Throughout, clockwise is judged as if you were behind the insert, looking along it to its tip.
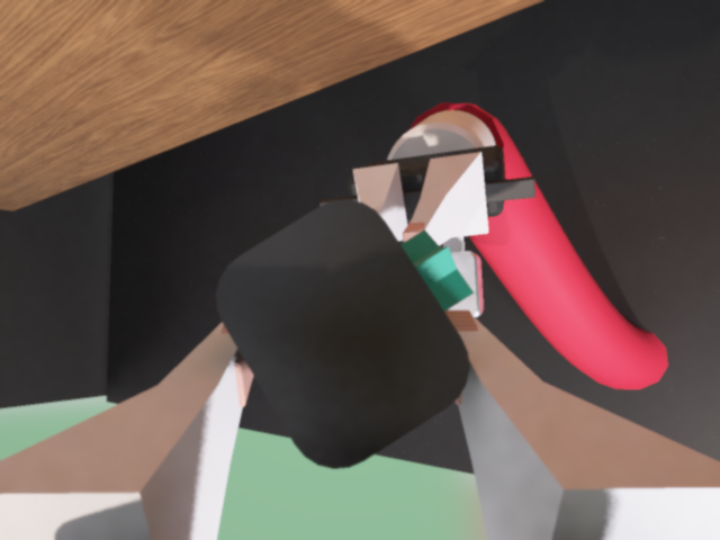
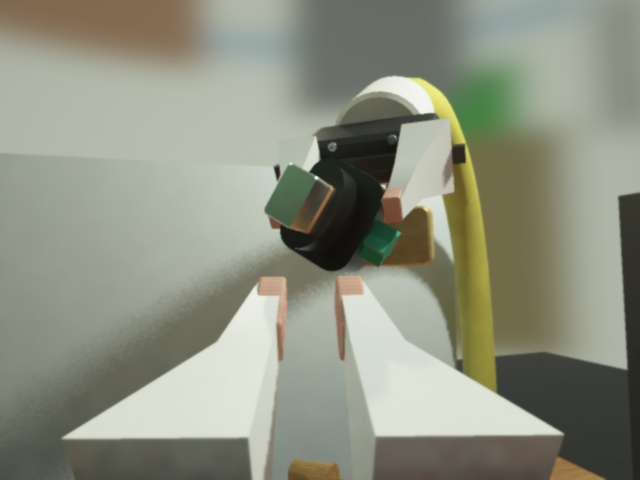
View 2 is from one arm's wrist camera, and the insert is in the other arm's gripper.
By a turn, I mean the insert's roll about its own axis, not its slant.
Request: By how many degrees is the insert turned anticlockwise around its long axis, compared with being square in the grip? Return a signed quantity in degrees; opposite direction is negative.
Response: 32
